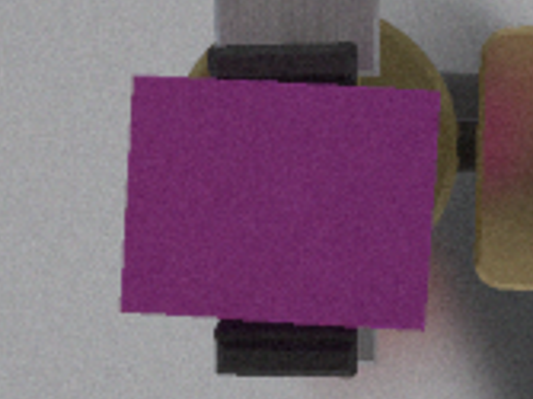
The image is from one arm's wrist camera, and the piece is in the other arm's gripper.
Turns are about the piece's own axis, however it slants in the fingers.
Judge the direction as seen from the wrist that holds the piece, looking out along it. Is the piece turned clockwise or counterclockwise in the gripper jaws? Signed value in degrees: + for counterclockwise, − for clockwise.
4

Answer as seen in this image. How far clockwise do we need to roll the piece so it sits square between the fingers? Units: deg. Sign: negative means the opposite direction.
-4

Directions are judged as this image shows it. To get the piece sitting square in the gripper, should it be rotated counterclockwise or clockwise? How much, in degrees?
4° counterclockwise

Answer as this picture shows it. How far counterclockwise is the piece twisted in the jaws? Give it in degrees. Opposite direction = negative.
-4
